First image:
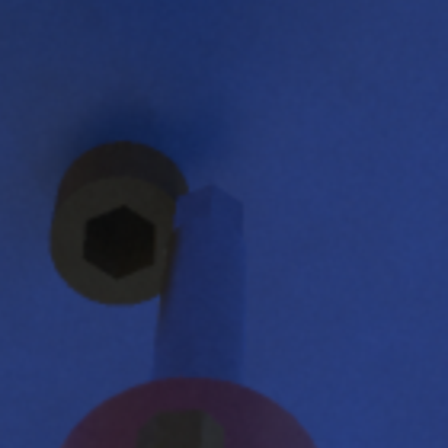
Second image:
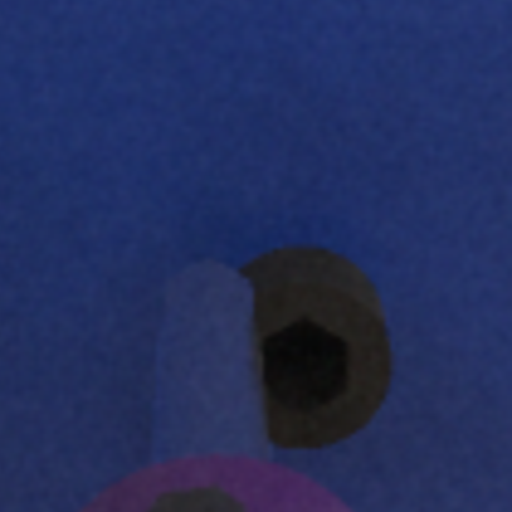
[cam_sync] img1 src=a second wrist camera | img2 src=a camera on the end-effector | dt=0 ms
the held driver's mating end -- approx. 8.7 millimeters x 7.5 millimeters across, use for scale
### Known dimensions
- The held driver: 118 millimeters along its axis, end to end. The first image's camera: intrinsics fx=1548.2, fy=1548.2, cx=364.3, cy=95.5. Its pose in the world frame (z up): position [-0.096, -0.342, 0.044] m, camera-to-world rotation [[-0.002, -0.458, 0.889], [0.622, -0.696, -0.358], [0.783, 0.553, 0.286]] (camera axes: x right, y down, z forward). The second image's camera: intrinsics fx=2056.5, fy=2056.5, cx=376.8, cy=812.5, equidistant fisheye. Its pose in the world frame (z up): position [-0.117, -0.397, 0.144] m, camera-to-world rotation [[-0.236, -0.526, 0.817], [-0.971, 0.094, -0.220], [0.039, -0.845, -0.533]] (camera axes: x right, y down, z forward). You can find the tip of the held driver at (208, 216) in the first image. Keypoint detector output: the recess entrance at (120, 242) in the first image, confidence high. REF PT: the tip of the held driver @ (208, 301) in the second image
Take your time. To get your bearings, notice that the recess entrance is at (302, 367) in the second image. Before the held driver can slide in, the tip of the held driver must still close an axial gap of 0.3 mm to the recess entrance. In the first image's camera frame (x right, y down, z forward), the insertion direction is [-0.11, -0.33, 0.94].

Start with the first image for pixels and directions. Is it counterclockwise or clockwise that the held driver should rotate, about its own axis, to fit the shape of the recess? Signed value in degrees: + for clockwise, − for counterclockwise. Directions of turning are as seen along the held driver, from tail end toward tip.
0.0
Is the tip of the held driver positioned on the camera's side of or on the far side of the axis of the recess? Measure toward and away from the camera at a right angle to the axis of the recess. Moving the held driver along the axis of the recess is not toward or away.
Camera's side
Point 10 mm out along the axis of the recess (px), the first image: (117, 281)
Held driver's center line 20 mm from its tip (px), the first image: (203, 294)
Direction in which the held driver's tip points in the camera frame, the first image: [-0.07, -0.32, 0.94]
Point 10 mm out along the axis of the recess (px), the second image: (306, 407)
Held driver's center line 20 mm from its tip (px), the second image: (210, 389)
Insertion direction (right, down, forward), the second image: [-0.06, -0.53, 0.84]
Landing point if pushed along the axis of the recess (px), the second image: (208, 300)
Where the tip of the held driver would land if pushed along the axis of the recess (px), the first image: (208, 215)
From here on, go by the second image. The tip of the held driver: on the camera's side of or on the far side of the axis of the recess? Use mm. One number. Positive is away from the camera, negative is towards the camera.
-6
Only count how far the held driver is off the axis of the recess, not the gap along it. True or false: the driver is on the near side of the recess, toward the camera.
True
